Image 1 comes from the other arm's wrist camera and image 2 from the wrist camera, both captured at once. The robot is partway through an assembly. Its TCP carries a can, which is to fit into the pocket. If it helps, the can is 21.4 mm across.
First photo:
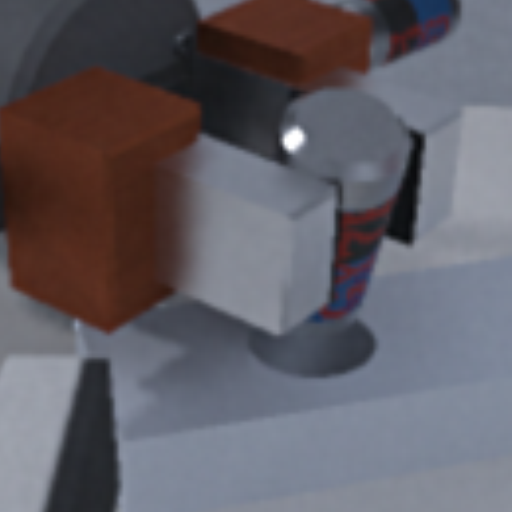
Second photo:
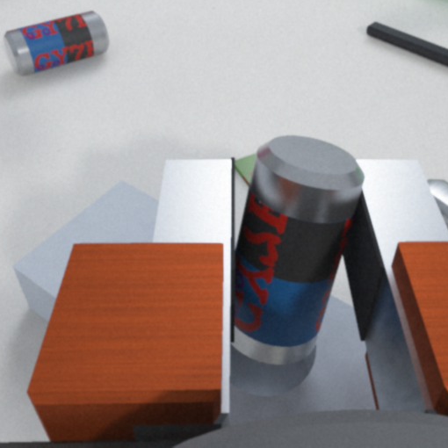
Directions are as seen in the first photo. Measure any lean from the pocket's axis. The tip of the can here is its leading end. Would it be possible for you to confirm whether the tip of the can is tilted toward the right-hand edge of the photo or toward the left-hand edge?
It is tilted toward the left-hand edge.

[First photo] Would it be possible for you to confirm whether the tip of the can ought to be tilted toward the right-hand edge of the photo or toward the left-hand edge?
It ought to be tilted toward the right-hand edge.

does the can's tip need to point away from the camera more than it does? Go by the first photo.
no

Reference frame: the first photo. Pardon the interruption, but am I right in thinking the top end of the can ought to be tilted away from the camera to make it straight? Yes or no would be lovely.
Yes

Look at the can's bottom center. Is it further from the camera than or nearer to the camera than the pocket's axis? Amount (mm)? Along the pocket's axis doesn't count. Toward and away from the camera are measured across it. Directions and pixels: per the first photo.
Further, 1.3 mm

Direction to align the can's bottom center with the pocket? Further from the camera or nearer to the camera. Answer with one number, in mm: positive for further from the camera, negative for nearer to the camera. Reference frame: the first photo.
-1.3

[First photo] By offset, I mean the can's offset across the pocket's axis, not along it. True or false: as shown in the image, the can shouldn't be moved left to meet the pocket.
True

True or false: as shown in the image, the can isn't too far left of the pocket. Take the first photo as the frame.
False
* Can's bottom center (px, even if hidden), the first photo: [303, 299]
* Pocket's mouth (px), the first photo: [311, 341]
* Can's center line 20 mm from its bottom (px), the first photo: [322, 226]
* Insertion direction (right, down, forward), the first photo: [-0.03, 0.82, 0.58]
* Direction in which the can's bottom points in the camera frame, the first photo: [-0.15, 0.58, 0.80]
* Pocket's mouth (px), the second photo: [264, 343]
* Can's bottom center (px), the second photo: [266, 333]
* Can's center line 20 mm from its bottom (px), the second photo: [286, 258]
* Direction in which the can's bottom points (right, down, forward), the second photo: [-0.19, 0.92, 0.34]
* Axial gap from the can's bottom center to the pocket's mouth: 8.4 mm
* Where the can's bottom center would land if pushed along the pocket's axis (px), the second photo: [265, 353]
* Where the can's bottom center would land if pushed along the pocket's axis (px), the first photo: [301, 337]

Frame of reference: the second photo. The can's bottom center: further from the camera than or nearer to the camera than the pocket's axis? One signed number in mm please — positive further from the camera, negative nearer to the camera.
-2.4

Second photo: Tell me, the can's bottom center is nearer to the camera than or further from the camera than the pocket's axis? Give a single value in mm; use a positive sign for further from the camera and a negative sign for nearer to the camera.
-2.4

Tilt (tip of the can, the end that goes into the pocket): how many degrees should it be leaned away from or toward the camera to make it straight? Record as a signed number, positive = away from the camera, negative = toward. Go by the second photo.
18°

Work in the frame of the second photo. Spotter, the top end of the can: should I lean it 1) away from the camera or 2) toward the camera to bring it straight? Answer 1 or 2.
2
